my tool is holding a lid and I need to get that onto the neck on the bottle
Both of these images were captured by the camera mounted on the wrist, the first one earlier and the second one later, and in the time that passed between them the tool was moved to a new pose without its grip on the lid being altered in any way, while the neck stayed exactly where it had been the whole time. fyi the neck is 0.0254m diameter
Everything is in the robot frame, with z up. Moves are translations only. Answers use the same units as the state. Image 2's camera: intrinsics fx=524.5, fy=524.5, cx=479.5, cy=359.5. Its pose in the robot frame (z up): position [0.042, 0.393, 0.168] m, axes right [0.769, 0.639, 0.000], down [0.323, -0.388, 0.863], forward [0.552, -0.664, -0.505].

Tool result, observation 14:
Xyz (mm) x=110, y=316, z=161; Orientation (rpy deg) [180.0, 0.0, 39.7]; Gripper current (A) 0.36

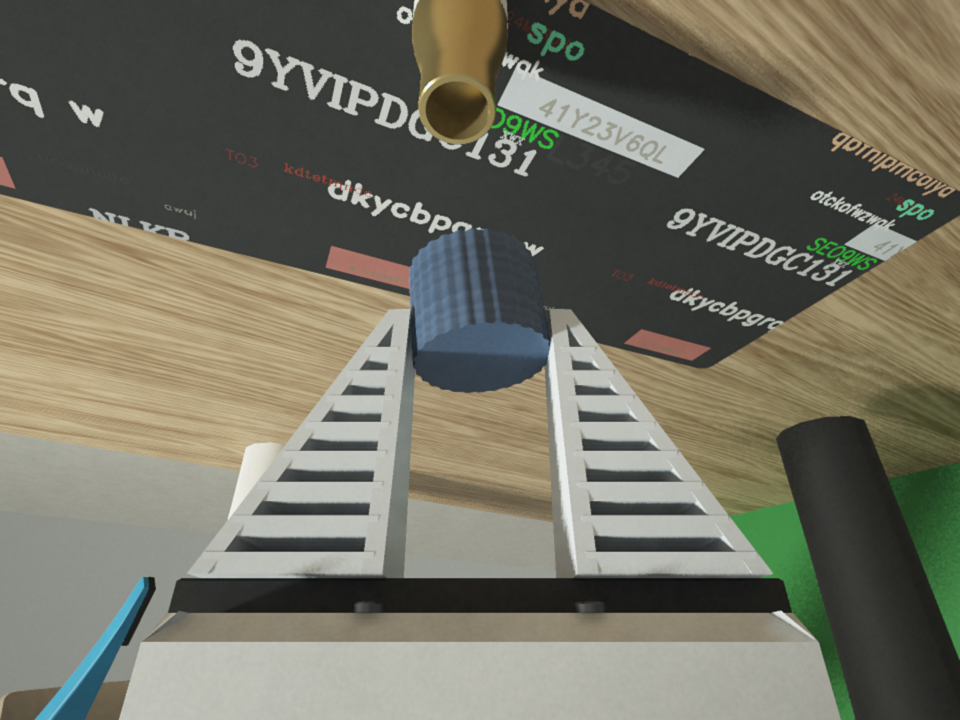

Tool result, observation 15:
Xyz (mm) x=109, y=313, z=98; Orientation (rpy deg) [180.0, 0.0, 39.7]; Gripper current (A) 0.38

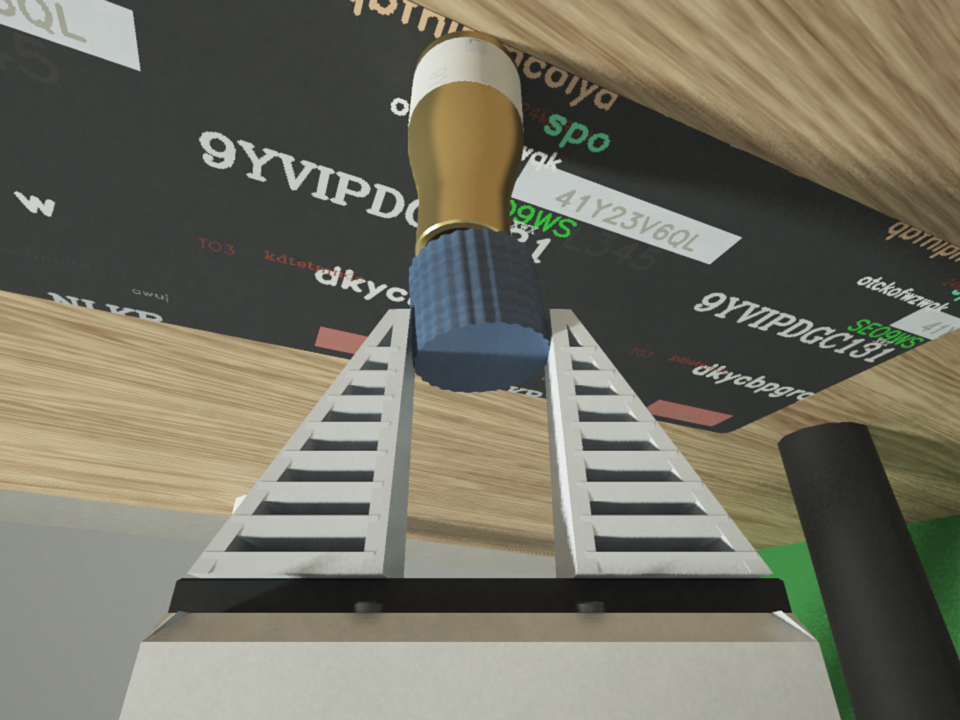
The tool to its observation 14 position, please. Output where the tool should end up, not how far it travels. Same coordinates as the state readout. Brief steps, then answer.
Now at x=109, y=313, z=98
Move by x=1, y=3, z=63
x: 109 + 1 = 110
y: 313 + 3 = 316
z: 98 + 63 = 161
Answer: x=110, y=316, z=161
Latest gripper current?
0.38 A
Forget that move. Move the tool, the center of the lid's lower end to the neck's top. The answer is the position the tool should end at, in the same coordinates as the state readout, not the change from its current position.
x=108, y=310, z=91
